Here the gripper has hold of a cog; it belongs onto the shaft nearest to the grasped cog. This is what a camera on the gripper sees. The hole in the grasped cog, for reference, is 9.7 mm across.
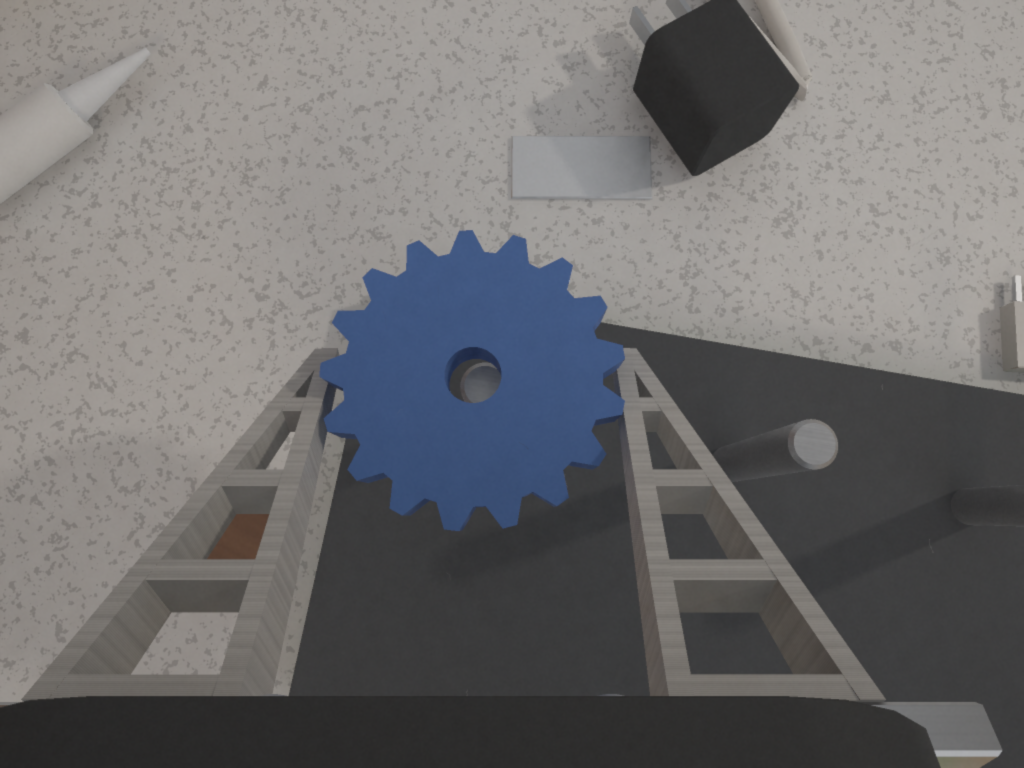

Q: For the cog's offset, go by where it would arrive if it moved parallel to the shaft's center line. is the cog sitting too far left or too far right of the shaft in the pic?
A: too far left
